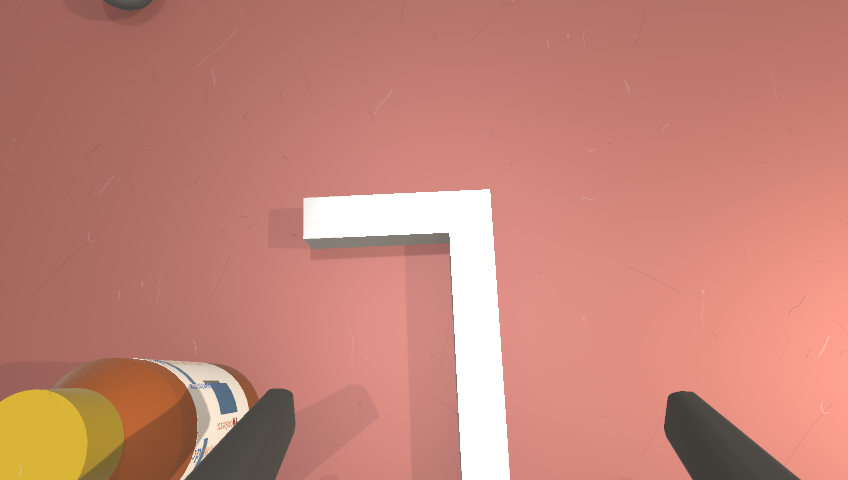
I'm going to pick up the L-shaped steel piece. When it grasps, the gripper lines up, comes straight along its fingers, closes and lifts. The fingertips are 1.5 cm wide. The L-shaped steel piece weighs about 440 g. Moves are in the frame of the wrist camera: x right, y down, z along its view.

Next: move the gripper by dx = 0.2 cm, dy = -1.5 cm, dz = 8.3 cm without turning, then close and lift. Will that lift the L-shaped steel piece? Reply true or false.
true
